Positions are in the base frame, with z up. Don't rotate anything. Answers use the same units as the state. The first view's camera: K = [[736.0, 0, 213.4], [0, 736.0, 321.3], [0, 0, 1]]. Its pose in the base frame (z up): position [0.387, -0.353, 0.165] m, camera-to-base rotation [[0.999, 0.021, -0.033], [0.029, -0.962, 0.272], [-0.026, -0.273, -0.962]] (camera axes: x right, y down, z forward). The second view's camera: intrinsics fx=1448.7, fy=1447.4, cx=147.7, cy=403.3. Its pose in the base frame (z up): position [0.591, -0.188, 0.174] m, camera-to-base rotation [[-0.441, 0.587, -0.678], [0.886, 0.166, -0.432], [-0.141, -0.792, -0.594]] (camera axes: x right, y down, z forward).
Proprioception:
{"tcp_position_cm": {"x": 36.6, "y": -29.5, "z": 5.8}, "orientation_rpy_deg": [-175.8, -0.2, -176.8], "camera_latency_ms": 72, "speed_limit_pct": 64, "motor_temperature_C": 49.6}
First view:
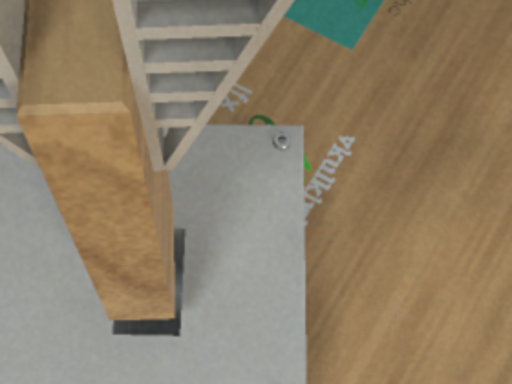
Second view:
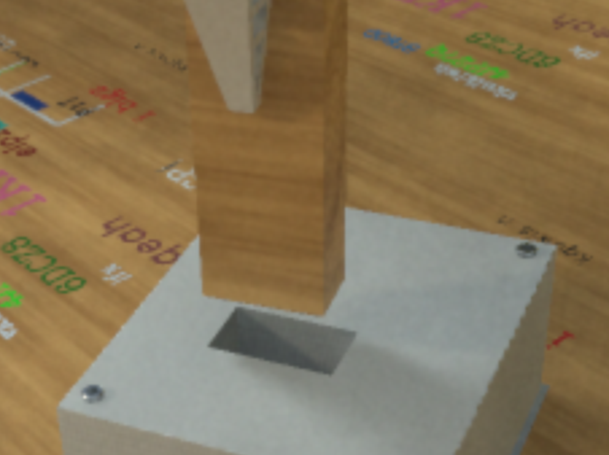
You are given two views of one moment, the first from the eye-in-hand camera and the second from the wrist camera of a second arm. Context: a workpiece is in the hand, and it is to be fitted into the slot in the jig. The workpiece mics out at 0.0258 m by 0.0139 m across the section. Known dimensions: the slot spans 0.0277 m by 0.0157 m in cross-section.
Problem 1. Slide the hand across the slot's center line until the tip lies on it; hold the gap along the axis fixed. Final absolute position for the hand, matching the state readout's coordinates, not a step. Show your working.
Now at {"x": 36.6, "y": -29.5, "z": 5.8}
Move by {"x": 0.0, "y": 0.2, "z": 0.0}
x: 36.6 + 0.0 = 36.6
y: -29.5 + 0.2 = -29.3
z: 5.8 + 0.0 = 5.8
So: {"x": 36.6, "y": -29.3, "z": 5.8}
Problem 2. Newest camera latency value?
72 ms
